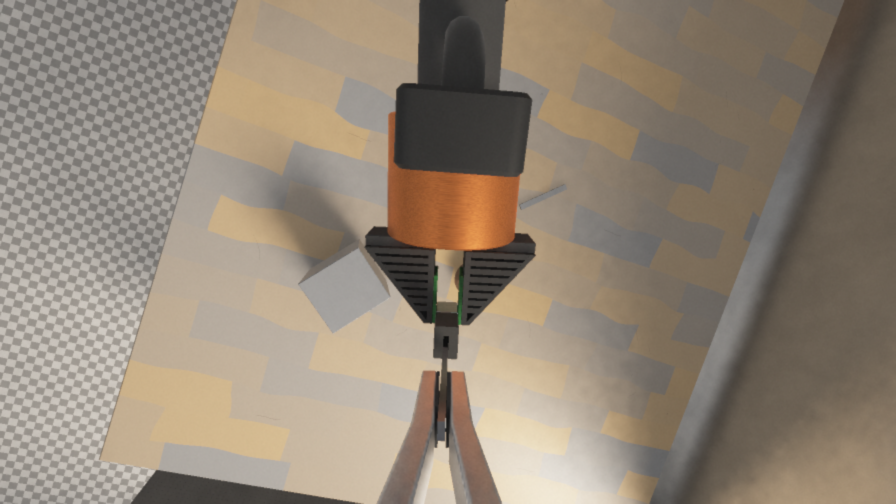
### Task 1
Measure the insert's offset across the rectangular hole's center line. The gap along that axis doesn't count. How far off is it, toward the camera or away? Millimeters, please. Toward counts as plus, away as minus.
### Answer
-4.7 mm
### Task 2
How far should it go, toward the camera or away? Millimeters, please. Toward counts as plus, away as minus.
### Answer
+4.7 mm
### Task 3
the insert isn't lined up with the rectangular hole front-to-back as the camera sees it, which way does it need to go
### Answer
forward, toward the camera
